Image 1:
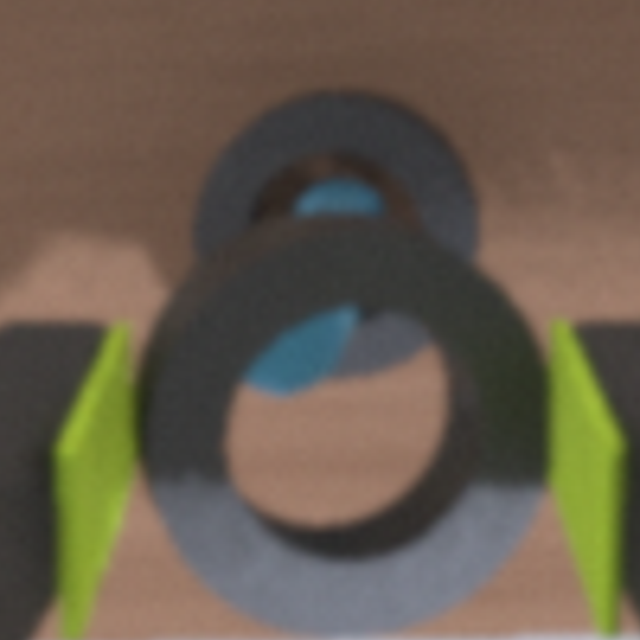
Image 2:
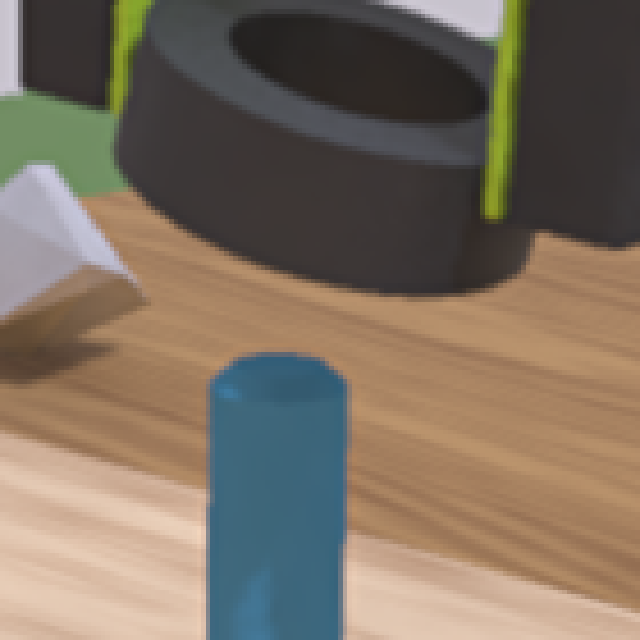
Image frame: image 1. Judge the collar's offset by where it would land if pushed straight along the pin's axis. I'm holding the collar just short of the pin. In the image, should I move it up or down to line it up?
up
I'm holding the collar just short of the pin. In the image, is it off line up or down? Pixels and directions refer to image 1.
down
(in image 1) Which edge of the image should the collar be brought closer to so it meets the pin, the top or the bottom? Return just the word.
top
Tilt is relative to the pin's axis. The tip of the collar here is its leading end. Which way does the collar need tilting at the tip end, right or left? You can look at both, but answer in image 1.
Right
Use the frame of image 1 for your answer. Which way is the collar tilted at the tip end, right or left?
Left
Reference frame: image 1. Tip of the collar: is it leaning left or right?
Left.
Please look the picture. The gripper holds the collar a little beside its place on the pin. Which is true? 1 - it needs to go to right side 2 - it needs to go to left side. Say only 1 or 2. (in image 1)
2
